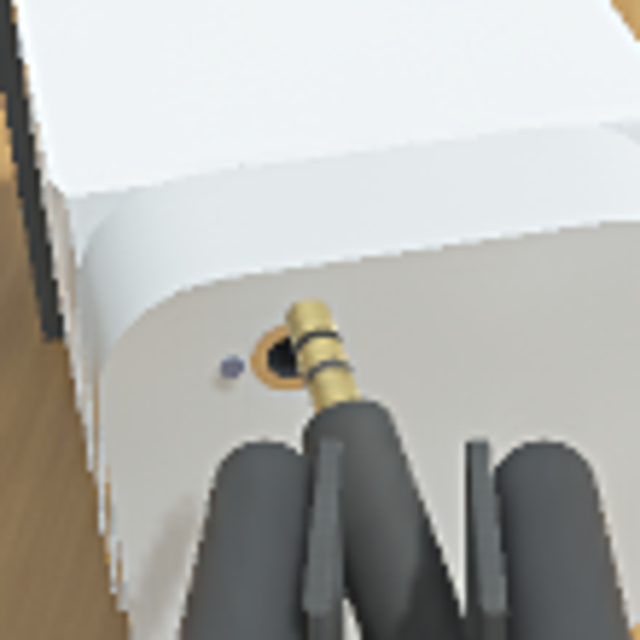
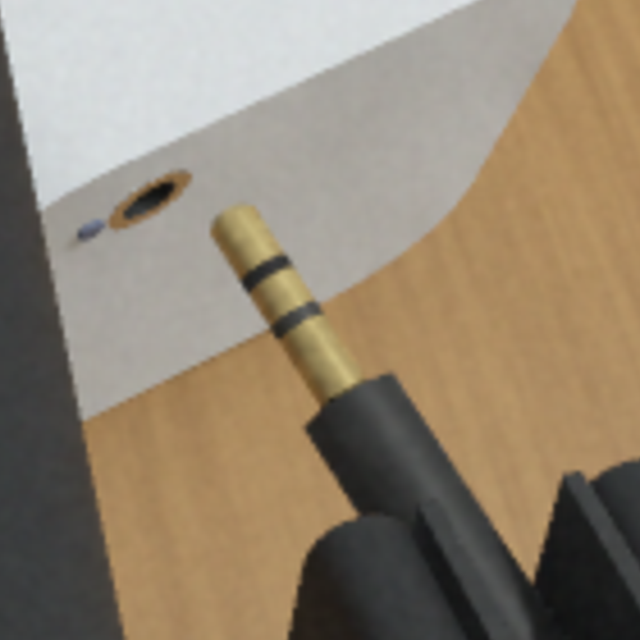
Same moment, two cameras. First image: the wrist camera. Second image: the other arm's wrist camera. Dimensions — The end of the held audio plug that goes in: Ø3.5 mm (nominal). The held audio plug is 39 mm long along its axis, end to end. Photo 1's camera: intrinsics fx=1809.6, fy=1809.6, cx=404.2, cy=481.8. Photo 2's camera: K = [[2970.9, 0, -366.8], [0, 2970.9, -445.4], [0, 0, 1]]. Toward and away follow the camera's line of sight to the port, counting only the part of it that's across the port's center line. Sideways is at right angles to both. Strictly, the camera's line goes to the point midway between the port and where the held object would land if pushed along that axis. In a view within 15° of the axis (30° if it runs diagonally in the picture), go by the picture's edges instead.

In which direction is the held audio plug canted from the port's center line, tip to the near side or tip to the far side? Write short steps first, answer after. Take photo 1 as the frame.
Tip at (306, 312)
30 mm back along its center line: (404, 601)
If it were straight, that would be at (404, 581)
The difference has a component of 19.4 px to the far side
At about 10.97 px/mm, that's 19.4 / 10.97 = 1.8 mm
Its rear end leans asin(1.8 / 30) = 3° that way, so its tip points to the near side
Answer: near side
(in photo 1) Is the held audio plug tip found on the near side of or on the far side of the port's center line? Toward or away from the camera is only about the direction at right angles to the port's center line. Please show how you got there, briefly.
Photo 1: tip at (306, 312), port at (292, 356)
Photo 2: tip at (227, 213), port at (149, 199)
Let g be the gap along the axis, d the offset away from photo 1's camera, and s the offset to the right in photo 1
s ≈ 2.2 mm
In photo 1 it looks -2.8 mm out along the axis: 0.61 g + 0.79 d - 0.01 s = -2.8
In photo 2 it looks 3.5 mm out along the axis: 0.95 g + 0.29 d + 0.06 s = 3.5
Solving: g = 6.0 mm, d = -8.2 mm
Answer: near side
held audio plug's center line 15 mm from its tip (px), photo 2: (358, 416)
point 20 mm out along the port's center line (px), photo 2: (317, 451)
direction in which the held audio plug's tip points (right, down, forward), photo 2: [-0.45, -0.74, 0.50]
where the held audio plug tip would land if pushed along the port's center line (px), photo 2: (177, 139)
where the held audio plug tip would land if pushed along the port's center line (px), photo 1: (290, 268)
